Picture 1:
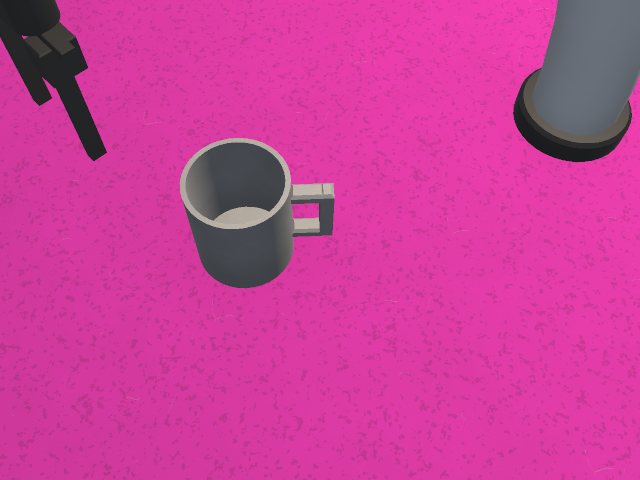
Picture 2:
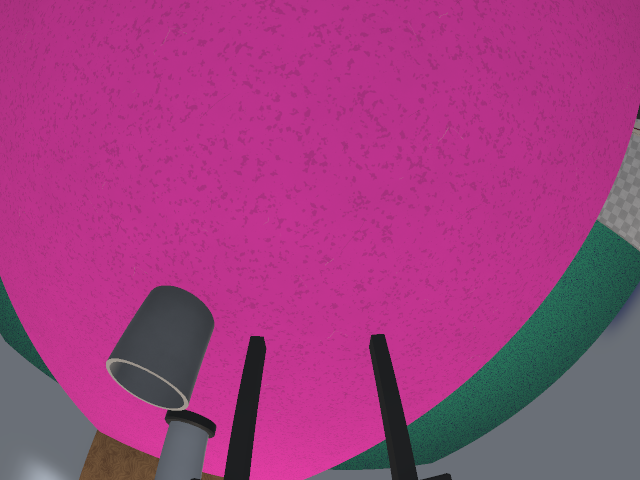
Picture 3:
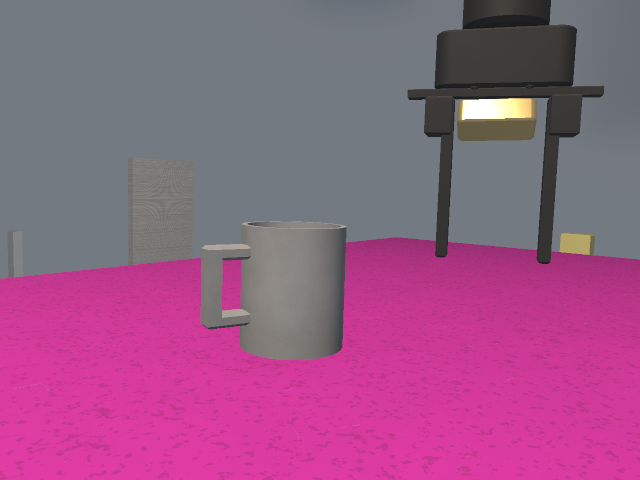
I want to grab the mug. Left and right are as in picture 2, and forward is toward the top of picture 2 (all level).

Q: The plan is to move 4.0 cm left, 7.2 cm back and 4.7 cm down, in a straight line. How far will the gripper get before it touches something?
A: All the way
